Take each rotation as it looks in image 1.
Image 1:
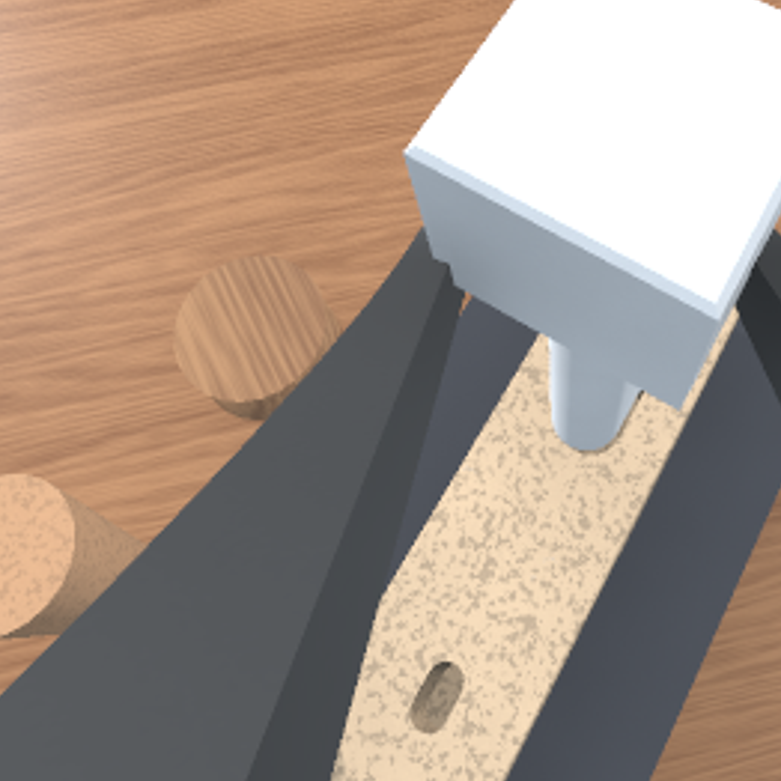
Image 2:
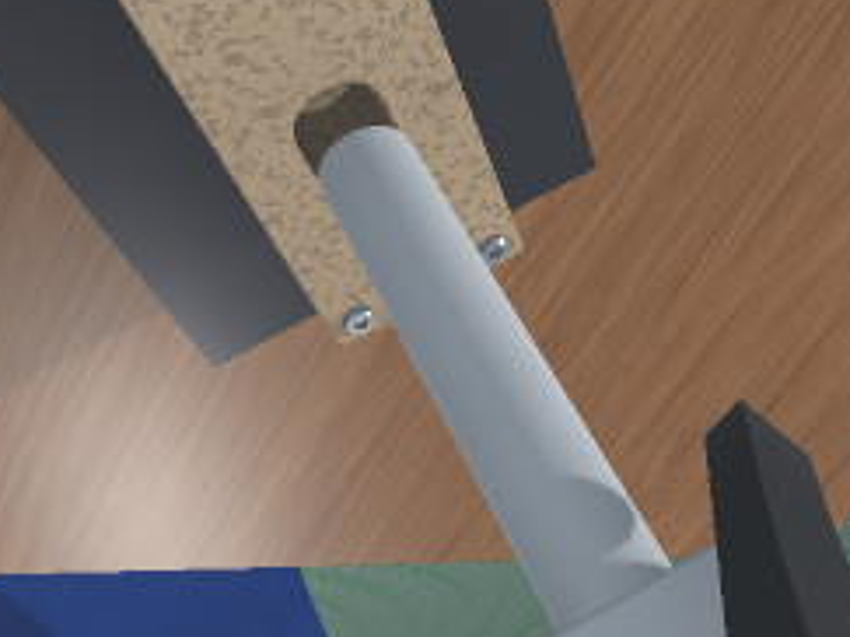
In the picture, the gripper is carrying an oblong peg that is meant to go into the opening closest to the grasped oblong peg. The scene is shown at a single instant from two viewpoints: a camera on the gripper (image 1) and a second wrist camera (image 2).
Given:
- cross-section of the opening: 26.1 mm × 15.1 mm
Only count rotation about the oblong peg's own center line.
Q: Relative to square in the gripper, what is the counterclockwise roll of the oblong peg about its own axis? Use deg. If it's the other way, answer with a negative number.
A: -29.7

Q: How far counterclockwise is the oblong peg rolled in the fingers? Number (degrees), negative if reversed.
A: -29.7
